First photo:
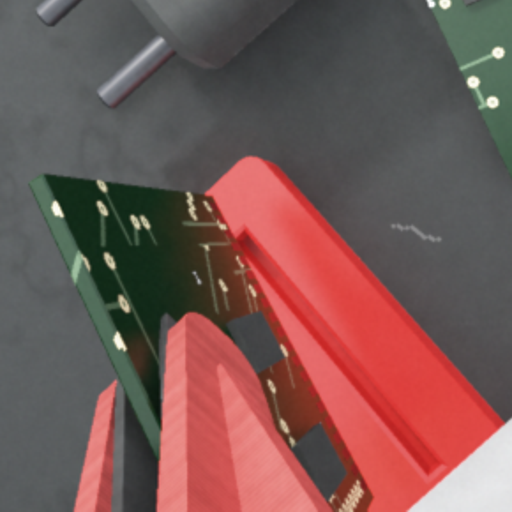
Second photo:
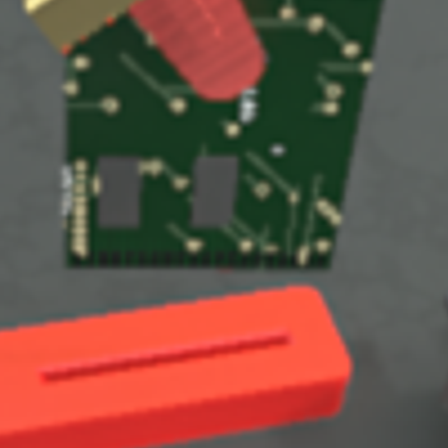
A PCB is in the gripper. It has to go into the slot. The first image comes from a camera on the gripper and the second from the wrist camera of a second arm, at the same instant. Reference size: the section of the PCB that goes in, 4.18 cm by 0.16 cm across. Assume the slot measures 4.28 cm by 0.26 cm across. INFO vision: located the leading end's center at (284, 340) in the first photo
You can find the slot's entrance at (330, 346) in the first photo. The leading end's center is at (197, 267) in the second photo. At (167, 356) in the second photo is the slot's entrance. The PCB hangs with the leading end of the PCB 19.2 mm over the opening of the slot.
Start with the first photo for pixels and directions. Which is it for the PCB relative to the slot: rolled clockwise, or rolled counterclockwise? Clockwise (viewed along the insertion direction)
clockwise
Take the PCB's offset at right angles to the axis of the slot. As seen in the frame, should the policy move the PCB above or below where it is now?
Below
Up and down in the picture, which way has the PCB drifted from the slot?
Up
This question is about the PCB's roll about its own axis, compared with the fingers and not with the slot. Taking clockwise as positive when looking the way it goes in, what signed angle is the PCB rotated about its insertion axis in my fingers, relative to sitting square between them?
12°
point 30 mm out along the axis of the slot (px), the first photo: (284, 376)
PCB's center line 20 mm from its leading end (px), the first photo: (242, 360)
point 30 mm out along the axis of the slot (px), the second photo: (179, 217)
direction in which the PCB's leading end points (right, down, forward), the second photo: [-0.06, 0.57, 0.82]
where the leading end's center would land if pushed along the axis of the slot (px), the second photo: (188, 352)
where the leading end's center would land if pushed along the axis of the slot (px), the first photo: (313, 326)
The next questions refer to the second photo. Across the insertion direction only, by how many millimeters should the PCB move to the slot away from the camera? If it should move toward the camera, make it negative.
-1 mm
